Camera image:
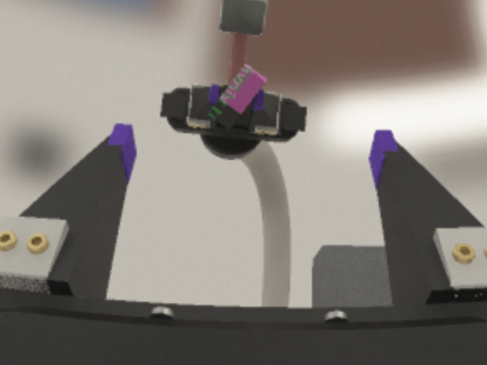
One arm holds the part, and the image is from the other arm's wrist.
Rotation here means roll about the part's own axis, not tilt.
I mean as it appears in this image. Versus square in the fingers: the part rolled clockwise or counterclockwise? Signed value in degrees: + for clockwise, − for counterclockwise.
30
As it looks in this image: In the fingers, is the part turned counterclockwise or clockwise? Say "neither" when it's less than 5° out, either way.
clockwise
